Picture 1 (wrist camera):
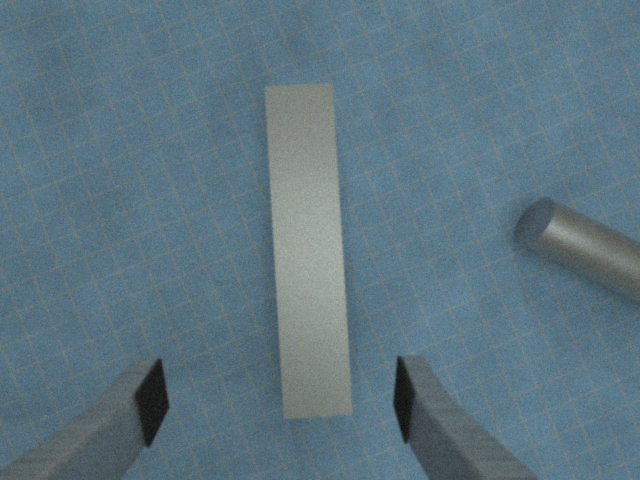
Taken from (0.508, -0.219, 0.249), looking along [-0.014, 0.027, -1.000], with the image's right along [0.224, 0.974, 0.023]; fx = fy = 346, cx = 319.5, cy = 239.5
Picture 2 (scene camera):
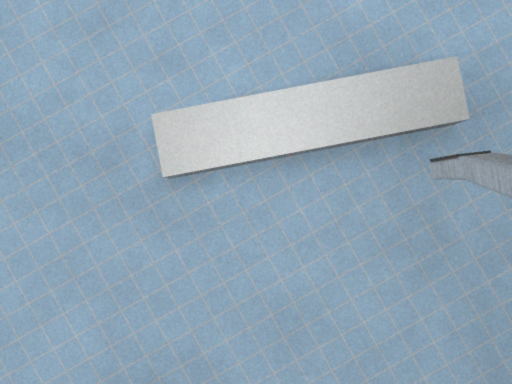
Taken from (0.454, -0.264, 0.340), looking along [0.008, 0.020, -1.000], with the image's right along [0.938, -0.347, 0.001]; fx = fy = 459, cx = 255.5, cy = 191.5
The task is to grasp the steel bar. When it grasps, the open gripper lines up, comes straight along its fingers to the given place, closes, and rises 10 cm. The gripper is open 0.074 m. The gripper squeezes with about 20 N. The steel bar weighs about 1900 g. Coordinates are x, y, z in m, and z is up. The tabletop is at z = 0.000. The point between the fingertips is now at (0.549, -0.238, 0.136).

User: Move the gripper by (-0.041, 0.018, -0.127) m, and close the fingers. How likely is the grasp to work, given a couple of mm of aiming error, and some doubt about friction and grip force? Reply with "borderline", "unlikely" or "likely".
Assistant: borderline
